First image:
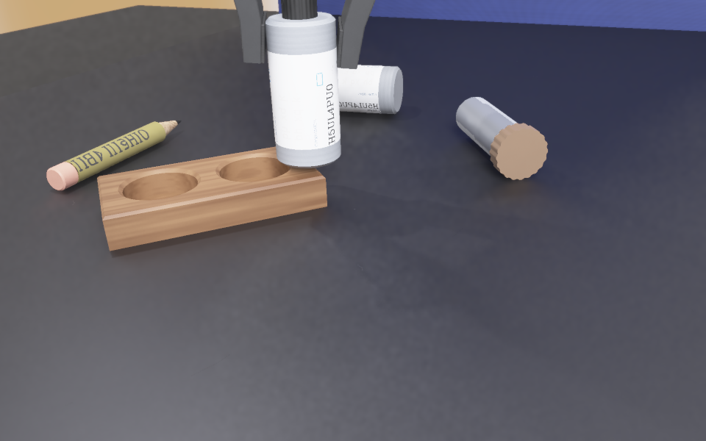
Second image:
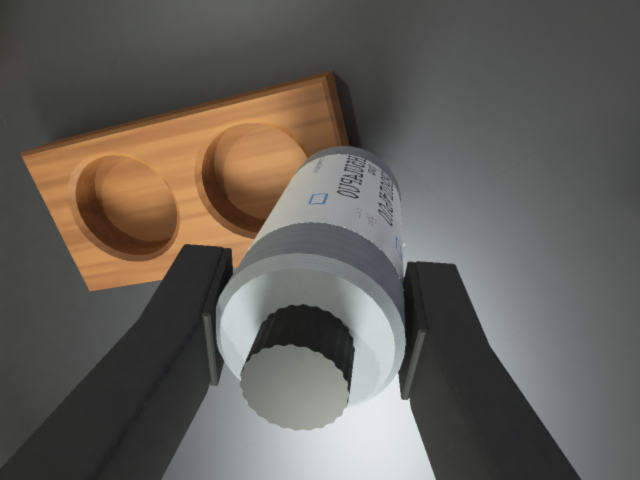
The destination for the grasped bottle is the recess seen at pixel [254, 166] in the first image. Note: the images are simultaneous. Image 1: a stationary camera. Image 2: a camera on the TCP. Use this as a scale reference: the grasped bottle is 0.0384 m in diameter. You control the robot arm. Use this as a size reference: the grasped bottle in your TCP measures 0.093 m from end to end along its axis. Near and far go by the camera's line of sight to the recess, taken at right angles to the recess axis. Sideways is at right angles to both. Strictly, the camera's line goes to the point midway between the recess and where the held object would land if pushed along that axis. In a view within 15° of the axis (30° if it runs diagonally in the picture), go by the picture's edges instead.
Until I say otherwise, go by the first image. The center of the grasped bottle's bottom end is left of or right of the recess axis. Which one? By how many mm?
Right, 33.0 mm

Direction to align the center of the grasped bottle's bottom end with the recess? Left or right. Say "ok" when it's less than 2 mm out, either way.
Left

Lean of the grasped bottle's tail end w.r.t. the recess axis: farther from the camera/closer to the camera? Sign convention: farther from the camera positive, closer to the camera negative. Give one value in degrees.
0

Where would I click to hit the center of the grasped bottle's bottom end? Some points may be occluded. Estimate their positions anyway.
x=309, y=157

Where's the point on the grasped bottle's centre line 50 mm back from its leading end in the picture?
x=303, y=74

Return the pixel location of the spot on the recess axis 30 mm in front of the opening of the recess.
x=248, y=118

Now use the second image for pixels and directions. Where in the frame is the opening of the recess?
x=255, y=182

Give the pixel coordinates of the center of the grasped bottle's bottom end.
x=344, y=199

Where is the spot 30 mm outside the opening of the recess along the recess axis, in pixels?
x=229, y=213

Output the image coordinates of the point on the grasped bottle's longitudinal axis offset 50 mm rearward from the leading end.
x=326, y=268

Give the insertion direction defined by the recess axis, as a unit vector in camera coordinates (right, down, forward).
[0.15, -0.42, 0.89]

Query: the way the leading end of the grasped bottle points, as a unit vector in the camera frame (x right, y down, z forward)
[0.14, -0.43, 0.89]

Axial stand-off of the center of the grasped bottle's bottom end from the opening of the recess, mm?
4.2 mm

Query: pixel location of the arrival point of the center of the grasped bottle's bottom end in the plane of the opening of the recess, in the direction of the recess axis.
x=346, y=194

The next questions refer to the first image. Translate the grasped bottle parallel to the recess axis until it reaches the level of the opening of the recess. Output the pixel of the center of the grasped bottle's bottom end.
x=309, y=164
